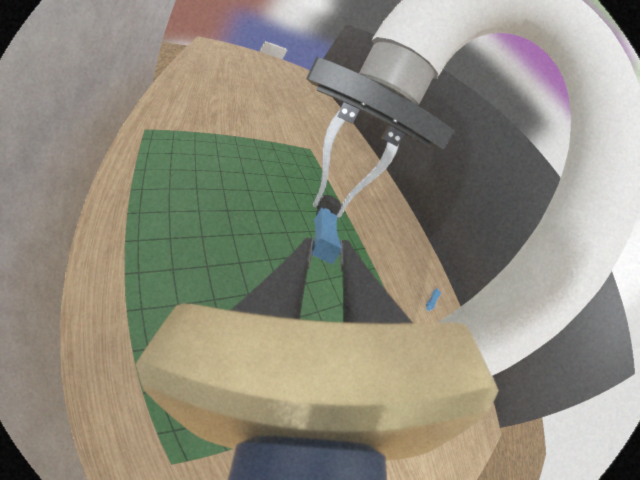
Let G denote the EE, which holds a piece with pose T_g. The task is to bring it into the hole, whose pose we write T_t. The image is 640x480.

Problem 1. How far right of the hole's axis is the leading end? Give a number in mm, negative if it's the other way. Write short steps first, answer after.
Leading end at (325, 213), hole at (327, 213)
Gap along the axis ≈ 29.1 mm
Pushed straight in, it lands at (325, 204)
Its miss has a component of 1.6 px left
Scale that way ≈ 0.92 px/mm
Offset = 1.6 / 0.92 = 1.7 mm
Answer: -1.7

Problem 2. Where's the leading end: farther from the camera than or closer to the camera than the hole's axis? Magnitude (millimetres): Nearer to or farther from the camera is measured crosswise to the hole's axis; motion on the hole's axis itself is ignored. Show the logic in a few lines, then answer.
Leading end at (325, 213), hole at (327, 213)
Gap along the axis ≈ 29.1 mm
Pushed straight in, it lands at (325, 204)
Its miss has a component of 9.0 px closer to the camera
Scale that way ≈ 0.87 px/mm
Offset = 9.0 / 0.87 = 10.3 mm
Answer: 10.3 mm closer

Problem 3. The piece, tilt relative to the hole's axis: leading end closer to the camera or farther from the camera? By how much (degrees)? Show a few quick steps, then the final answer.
If it were straight, the piece would be seen about 20° from end-on
It's seen about 20° from end-on
Its back end leans 20 - 20 = 0°
Answer: 0°

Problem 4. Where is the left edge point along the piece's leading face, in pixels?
(320, 213)

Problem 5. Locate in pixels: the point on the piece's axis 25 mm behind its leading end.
(325, 223)

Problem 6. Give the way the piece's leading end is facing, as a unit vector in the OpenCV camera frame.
[0.01, -0.44, 0.90]
